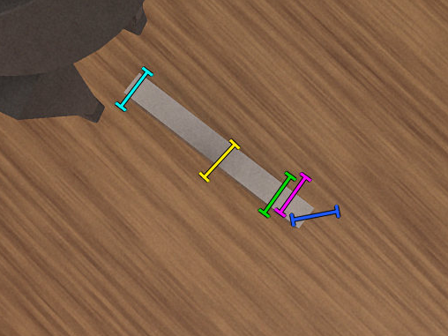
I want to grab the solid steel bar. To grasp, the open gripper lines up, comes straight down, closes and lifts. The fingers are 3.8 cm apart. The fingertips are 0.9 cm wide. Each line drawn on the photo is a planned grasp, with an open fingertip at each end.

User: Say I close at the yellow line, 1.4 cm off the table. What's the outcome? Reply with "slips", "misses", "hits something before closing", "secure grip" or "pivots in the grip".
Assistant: secure grip
